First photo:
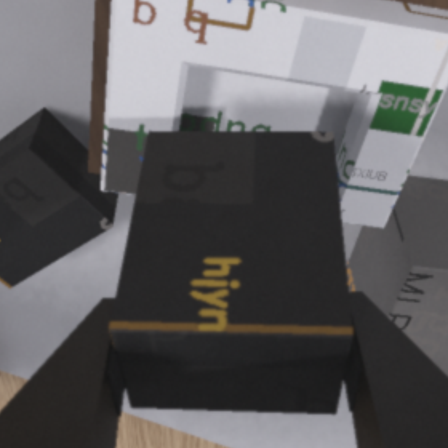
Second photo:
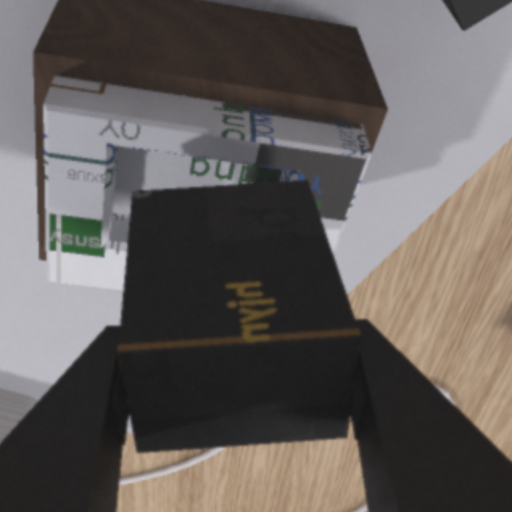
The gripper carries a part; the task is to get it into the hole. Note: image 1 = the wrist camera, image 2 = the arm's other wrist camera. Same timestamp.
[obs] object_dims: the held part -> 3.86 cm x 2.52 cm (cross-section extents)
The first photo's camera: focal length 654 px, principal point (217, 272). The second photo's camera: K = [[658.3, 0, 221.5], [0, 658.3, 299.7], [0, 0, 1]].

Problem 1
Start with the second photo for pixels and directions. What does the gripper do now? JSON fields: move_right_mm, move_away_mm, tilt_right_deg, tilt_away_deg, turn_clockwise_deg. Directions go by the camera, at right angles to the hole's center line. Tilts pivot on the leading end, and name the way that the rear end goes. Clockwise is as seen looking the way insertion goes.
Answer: {"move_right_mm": -6.5, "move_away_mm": 2.5, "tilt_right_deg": -3, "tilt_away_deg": 5, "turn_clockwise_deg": 12}

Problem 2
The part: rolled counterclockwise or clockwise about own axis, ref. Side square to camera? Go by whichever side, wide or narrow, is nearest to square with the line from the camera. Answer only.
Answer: Clockwise

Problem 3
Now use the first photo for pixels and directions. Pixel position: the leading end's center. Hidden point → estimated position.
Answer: (240, 176)

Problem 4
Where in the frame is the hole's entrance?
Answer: (267, 139)

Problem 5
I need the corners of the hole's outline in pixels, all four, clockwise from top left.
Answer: (188, 69), (372, 98), (335, 198), (172, 175)

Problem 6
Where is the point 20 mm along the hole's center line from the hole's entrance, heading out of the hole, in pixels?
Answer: (273, 190)

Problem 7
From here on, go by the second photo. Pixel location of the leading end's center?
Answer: (222, 232)

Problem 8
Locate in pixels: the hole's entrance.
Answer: (195, 211)

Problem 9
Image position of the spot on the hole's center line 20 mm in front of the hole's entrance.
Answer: (193, 264)

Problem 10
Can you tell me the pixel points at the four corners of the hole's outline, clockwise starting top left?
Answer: (113, 149), (291, 174), (265, 264), (107, 244)

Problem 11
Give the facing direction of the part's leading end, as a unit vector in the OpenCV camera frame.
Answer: [-0.06, -0.62, 0.78]

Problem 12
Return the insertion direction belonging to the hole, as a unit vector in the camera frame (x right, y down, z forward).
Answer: [0.00, -0.69, 0.72]

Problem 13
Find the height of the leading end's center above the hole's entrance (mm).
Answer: 11.6 mm

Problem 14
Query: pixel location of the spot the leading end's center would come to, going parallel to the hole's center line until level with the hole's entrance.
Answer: (222, 203)

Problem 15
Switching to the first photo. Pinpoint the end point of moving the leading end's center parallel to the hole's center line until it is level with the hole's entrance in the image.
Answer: (239, 147)
